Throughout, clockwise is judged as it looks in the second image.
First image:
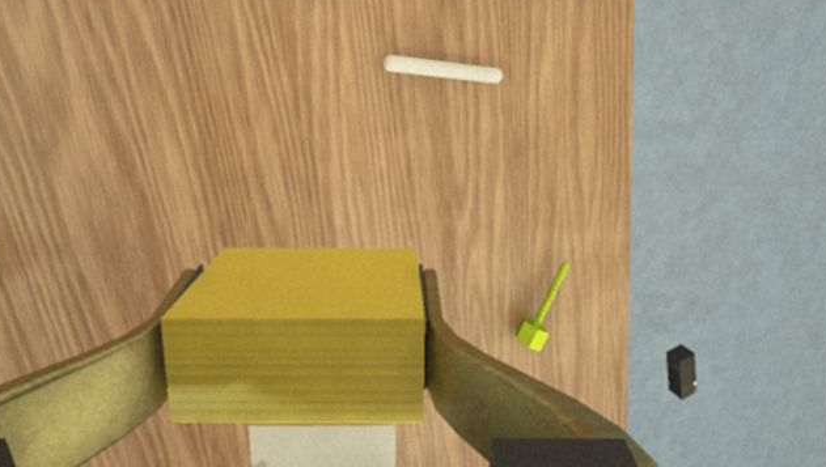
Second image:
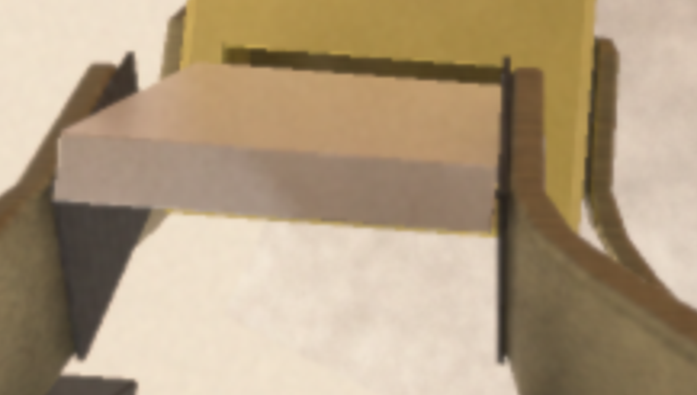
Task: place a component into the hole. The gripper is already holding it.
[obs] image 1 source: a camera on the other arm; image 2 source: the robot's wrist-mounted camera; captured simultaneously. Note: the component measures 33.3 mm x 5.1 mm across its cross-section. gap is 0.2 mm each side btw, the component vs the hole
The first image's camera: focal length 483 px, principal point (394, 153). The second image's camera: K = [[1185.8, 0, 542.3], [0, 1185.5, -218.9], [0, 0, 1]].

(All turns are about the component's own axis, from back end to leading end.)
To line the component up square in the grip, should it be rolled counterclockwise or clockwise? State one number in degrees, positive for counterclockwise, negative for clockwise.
3.7
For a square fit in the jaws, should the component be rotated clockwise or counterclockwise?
counterclockwise
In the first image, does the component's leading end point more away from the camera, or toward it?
toward
